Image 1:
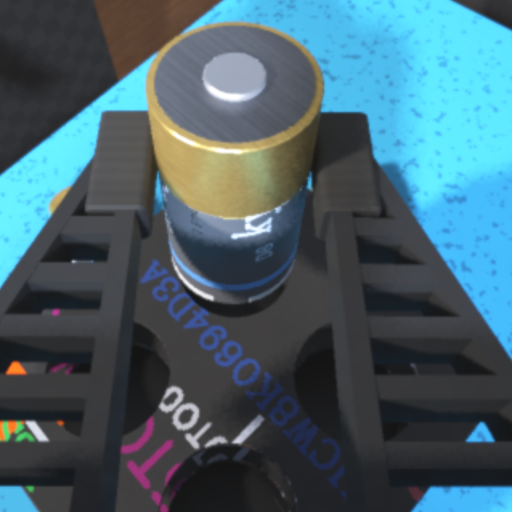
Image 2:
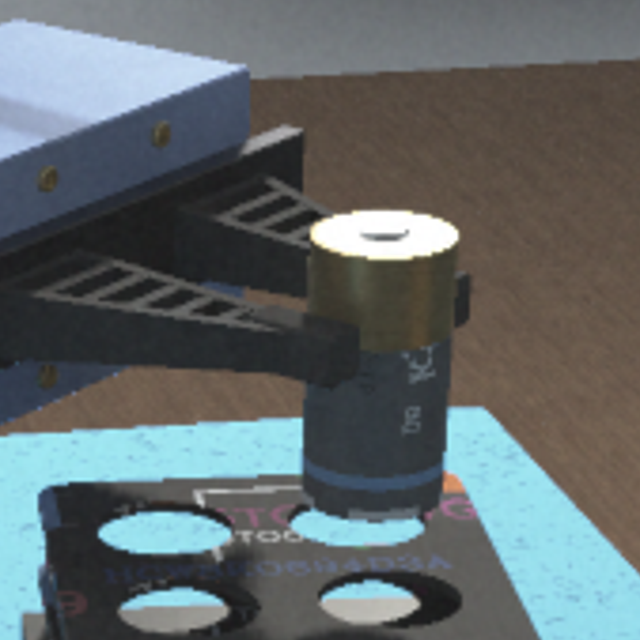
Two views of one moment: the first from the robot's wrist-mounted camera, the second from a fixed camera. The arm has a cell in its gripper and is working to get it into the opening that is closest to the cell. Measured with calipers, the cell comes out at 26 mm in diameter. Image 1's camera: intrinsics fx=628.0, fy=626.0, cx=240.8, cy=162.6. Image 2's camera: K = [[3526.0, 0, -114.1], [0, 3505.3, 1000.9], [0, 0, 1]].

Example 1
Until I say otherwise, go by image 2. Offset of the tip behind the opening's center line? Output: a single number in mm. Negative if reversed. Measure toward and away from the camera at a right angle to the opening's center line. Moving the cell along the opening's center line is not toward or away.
3.2
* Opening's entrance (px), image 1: [234, 264]
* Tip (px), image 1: [233, 246]
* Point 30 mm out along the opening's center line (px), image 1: [235, 195]
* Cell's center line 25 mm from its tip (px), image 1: [234, 178]
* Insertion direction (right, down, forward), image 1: [-0.01, 0.59, 0.81]
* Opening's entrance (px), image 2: [390, 598]
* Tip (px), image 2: [371, 496]
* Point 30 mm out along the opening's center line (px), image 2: [398, 446]
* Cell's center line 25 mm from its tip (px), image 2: [377, 367]
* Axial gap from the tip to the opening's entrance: 18.9 mm
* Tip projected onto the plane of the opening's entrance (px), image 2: [366, 590]
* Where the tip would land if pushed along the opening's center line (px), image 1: [233, 285]
